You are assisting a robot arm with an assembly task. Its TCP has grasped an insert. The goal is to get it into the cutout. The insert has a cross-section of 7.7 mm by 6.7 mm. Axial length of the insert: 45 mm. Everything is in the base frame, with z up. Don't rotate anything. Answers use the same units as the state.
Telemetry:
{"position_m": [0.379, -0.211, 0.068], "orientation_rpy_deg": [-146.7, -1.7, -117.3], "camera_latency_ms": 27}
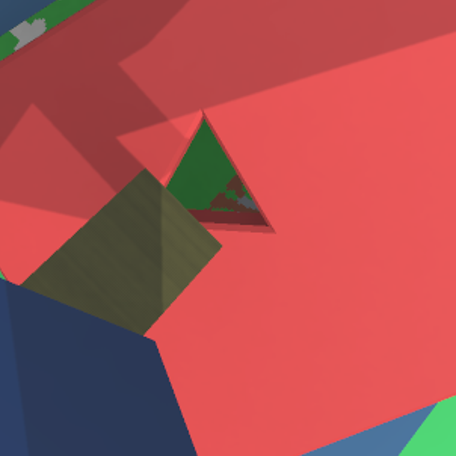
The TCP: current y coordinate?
-0.211
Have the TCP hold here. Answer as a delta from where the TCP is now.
[0.000, 0.000, 0.000]
